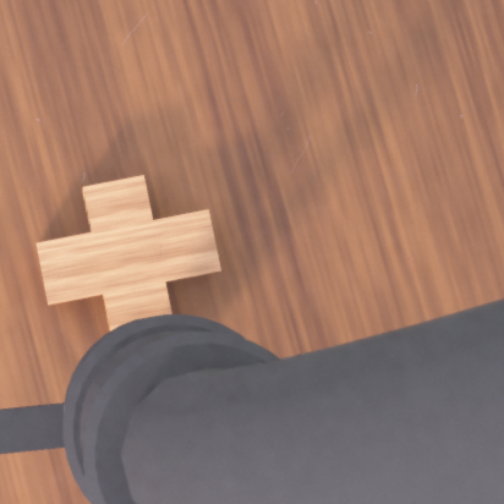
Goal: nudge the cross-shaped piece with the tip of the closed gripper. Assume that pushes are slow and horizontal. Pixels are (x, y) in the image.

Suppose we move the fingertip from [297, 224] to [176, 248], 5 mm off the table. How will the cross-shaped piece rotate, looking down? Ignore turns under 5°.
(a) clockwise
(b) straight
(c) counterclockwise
b
